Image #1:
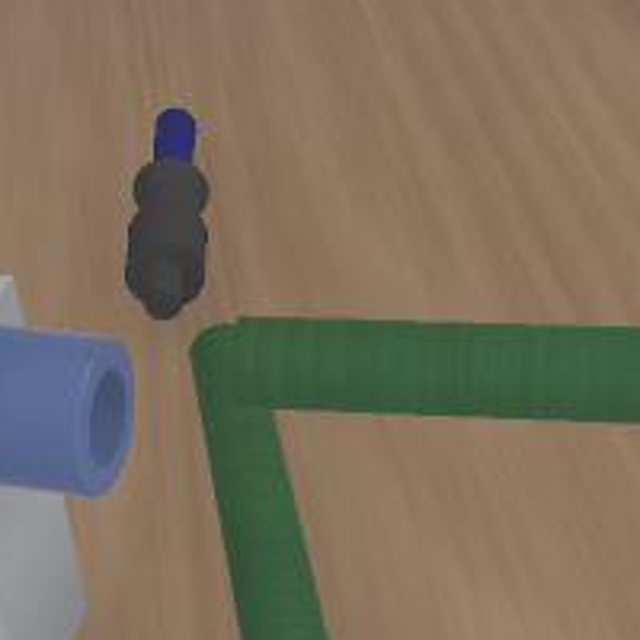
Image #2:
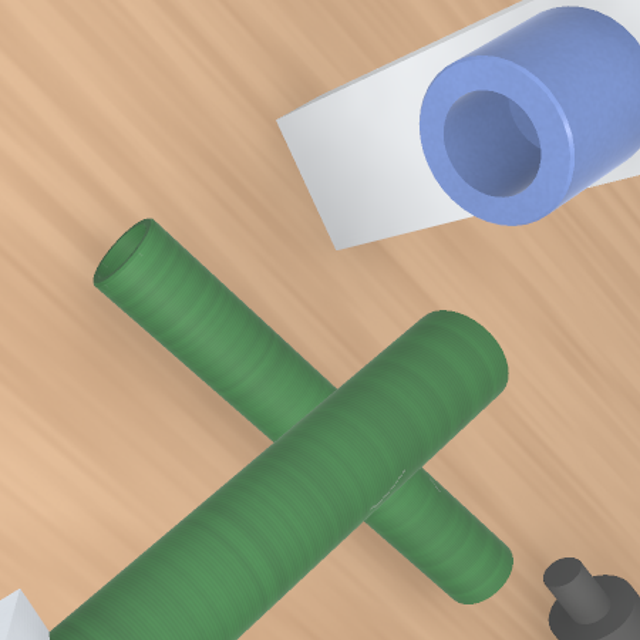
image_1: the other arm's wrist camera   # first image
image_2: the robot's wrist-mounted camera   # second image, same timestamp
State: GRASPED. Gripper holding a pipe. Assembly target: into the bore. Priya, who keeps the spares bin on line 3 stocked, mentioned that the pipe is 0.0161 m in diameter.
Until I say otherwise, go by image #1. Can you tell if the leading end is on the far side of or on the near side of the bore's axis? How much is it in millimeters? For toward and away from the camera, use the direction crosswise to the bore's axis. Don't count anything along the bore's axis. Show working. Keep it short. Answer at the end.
Image #1: leading end at (240, 362), bore at (108, 418)
Image #2: leading end at (459, 356), bore at (490, 144)
Let g be the gap along the axis, d the offset away from image #1's camera, and s the offset downward in image #1
s ≈ -11.8 mm
In image #1 it looks 21.5 mm out along the axis: 0.94 g + 0.34 d + 0.01 s = 21.5
In image #2 it looks 24.5 mm across the axis (down is positive): 0.6 d - 0.8 s = 24.5
Solving: g = 13.9 mm, d = 25.1 mm
=> 25.1 mm to the far side
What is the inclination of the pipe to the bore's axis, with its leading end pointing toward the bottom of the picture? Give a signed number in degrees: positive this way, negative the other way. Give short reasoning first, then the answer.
Leading end at (240, 362)
50 mm back along its center line: (529, 372)
If it were straight, that would be at (527, 394)
The difference has a component of 22.2 px toward the top of the picture
At about 5.96 px/mm, that's 22.2 / 5.96 = 3.7 mm
Its back end leans asin(3.7 / 50) = 4° that way, so its leading end points toward the bottom of the picture
=> 4
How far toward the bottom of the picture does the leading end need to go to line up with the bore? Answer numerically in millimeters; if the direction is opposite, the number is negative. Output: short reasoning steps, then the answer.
Leading end at (240, 362), bore at (108, 418)
Gap along the axis ≈ 14.0 mm
Pushed straight in, it lands at (164, 353)
Its miss has a component of 70.5 px toward the top of the picture
Scale that way ≈ 5.95 px/mm
Offset = 70.5 / 5.95 = 11.8 mm
=> 11.8
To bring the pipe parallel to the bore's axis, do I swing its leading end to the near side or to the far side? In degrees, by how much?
1 degree to the far side
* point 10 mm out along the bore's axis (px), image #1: (167, 425)
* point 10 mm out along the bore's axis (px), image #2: (444, 173)
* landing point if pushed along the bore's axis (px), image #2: (518, 313)
